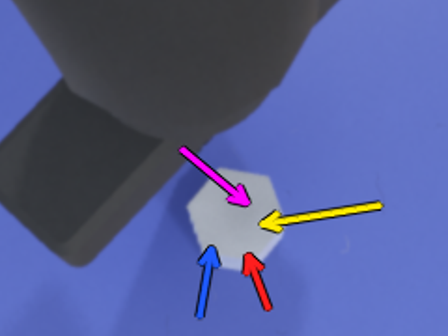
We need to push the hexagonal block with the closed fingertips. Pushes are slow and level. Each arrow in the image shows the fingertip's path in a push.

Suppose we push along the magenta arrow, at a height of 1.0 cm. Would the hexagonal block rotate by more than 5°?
Yes
